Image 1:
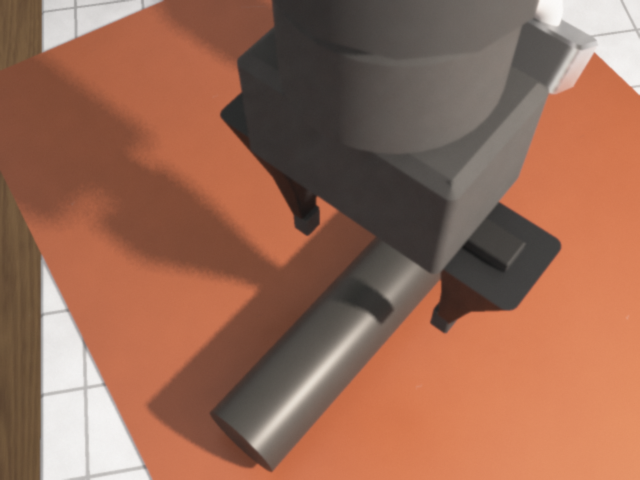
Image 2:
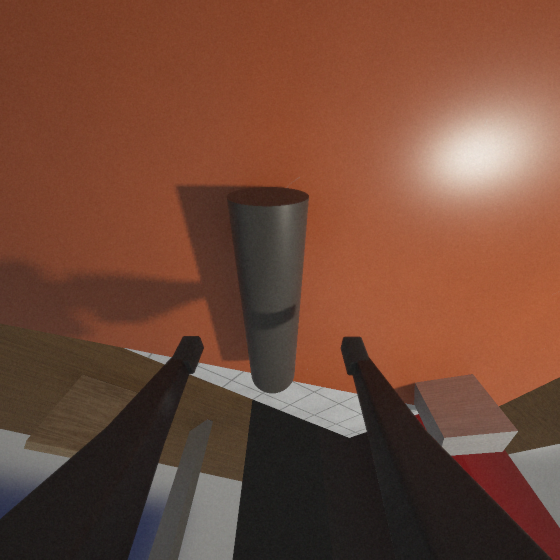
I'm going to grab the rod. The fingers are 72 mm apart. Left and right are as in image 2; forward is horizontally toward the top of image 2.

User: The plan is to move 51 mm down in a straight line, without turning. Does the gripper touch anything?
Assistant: No.
